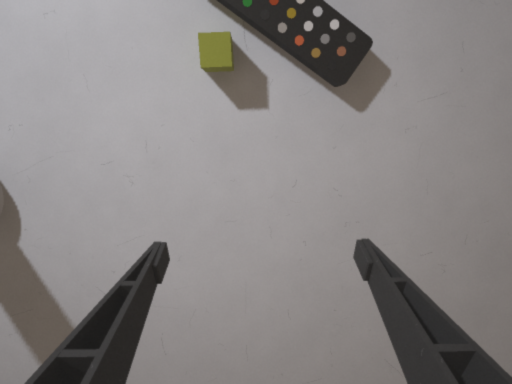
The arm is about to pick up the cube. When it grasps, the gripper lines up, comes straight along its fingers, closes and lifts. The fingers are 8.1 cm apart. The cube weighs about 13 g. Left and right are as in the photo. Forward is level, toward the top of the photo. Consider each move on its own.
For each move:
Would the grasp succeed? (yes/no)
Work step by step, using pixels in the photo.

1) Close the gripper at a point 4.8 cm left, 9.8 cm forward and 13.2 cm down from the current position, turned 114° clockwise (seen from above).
Open fingertips: (180, 110) and (216, 8)
Their height above the table: 1.6 cm
Way in: clear.
The fingers overlap it by 0.9 cm from their tips.
They meet a corner or a slope.
That's too steep for friction to hold.
Answer: no

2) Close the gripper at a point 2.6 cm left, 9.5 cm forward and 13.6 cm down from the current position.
Open fingertips: (175, 67) and (275, 66)
Their height above the table: 1.1 cm
Way in: clear.
The fingers overlap it by 1.3 cm from their tips.
Width at the pads: 2.3 cm
Once gripped, the pads press on it head-on.
Weight: about 13 g
Center of mass: (217, 53)
The pads can hold that.
Answer: yes

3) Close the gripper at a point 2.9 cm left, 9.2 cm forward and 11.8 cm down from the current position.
Open fingertips: (165, 67) and (273, 66)
Their height above the table: 2.9 cm
Way in: clear.
Between the pads: nothing. They close 0.5 cm short of it.
Answer: no

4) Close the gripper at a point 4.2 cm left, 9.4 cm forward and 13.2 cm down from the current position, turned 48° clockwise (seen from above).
Open fingertips: (167, 26) and (239, 107)
Their height above the table: 1.5 cm
Way in: clear.
The fingers overlap it by 0.9 cm from their tips.
They meet a corner or a slope.
That's too steep for friction to hold.
Answer: no

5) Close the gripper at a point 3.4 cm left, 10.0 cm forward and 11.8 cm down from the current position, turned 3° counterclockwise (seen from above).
Open fingertips: (158, 60) and (267, 52)
Their height above the table: 3.0 cm
Way in: clear.
Between the pads: nothing. They close 0.5 cm short of it.
Answer: no

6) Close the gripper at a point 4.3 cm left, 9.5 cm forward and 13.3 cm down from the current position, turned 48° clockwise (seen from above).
Open fingertips: (166, 24) and (238, 105)
Their height above the table: 1.5 cm
Way in: clear.
The fingers overlap it by 1.0 cm from their tips.
They meet a corner or a slope.
That's too steep for friction to hold.
Answer: no
